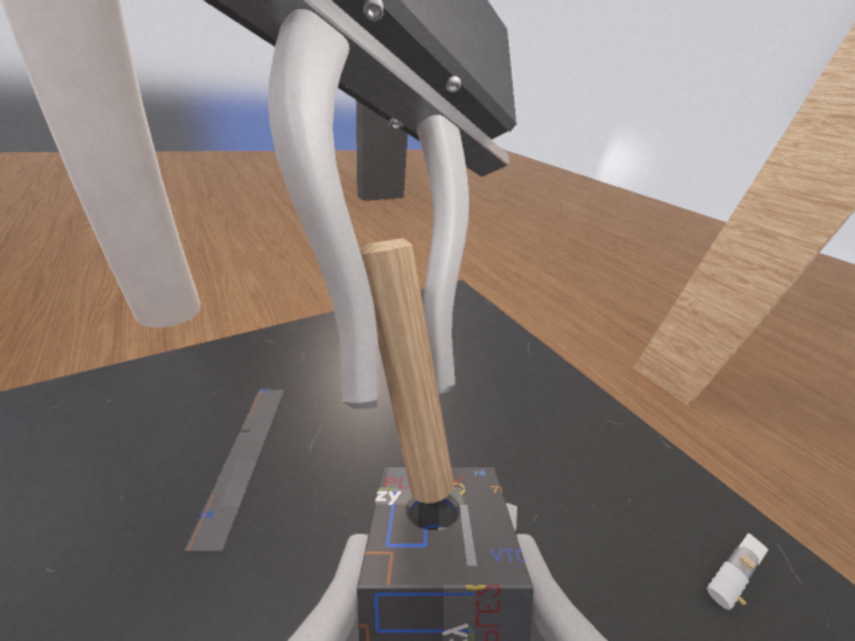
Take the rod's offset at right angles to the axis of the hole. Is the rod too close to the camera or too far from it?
Too far
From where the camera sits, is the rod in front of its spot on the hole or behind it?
behind
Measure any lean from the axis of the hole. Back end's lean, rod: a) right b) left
b
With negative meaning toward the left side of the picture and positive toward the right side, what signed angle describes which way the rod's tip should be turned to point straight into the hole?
-9°
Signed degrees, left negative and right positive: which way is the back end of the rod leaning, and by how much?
-9°
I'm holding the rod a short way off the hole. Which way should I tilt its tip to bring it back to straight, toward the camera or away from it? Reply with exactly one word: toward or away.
toward
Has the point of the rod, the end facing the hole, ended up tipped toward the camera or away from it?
Away from it
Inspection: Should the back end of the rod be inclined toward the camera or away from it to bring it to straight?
The back end should be inclined 6° away from the camera.
